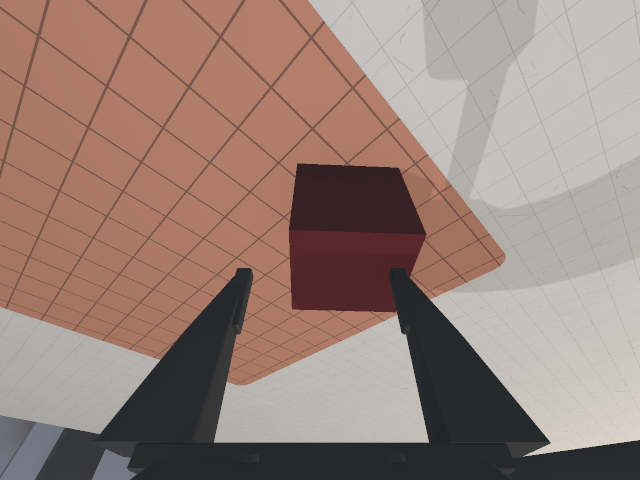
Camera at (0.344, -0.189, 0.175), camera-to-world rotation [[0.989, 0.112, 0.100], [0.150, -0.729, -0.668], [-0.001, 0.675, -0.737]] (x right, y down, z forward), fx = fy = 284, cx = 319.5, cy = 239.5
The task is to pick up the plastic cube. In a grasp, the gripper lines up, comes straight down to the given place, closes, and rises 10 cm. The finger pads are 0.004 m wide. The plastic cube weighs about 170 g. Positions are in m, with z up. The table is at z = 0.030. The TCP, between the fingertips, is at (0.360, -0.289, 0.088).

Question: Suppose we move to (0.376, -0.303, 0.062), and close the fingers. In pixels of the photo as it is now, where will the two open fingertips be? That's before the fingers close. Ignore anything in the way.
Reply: (289, 258) and (400, 258)

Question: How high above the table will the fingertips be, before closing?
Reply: 0.032 m

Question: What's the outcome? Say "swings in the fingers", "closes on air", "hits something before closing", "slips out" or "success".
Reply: success
